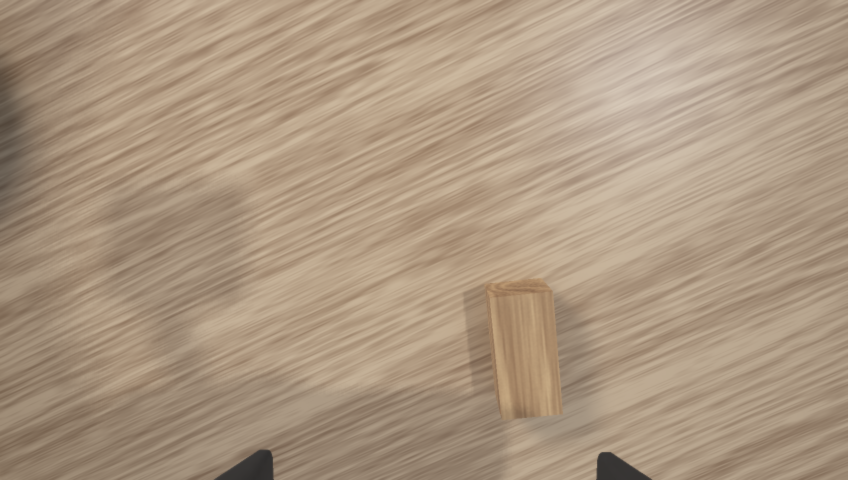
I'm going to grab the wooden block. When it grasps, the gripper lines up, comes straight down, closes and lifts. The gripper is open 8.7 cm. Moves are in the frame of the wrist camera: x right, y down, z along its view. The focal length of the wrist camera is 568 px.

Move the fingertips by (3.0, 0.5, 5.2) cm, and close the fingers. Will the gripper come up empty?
Yes

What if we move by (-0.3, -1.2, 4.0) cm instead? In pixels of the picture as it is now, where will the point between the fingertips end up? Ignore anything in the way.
(421, 394)

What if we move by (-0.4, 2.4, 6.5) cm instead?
(421, 470)

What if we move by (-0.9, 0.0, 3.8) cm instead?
(404, 431)

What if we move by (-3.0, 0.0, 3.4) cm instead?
(340, 435)
